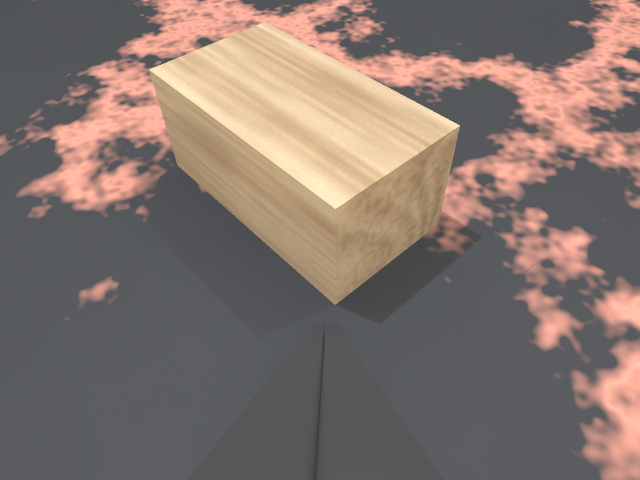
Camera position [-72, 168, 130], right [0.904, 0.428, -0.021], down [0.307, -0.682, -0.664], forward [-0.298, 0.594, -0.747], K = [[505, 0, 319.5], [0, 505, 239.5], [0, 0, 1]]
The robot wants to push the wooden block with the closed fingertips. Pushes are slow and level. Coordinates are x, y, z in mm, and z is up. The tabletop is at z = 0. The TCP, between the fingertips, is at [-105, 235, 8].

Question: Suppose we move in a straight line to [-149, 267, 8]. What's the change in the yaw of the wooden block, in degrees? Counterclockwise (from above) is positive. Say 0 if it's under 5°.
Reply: 0

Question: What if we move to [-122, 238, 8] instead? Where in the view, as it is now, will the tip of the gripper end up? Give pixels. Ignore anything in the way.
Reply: [278, 305]

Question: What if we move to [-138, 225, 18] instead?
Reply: [200, 296]

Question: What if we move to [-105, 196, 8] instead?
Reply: [254, 466]

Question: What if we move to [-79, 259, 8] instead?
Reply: [442, 299]

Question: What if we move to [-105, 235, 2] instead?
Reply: [325, 343]

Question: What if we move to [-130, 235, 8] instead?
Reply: [247, 302]
